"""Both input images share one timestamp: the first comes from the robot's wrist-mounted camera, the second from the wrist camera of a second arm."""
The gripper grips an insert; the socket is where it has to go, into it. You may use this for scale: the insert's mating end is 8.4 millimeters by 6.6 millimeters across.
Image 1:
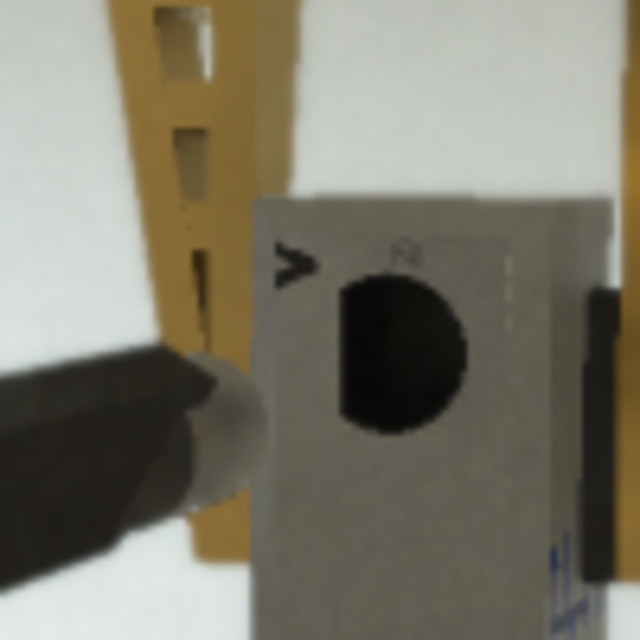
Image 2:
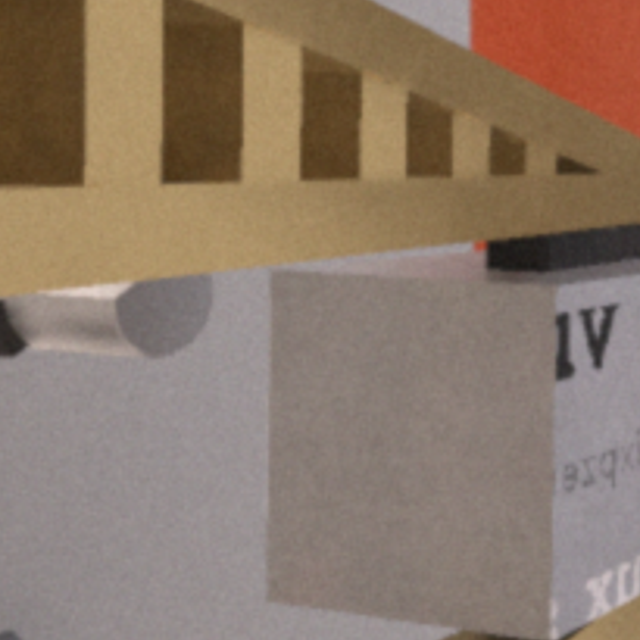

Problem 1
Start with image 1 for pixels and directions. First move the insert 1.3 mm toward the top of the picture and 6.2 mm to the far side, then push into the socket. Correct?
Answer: No. That move goes the wrong way. Turn the insert 31 deg counterclockwise, as seen from its back end. Move the insert 1.3 mm toward the top of the picture and 6.2 mm to the near side. Then slide it straight in.
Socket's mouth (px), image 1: [388, 354]
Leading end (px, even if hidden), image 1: [198, 428]
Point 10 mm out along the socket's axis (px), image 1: [340, 366]
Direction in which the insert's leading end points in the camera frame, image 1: [0.31, -0.04, 0.95]
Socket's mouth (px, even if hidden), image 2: [353, 406]
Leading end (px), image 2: [166, 297]
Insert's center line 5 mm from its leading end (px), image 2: [109, 293]
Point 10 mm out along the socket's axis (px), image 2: [226, 394]
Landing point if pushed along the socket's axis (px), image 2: [387, 311]
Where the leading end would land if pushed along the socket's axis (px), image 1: [297, 400]
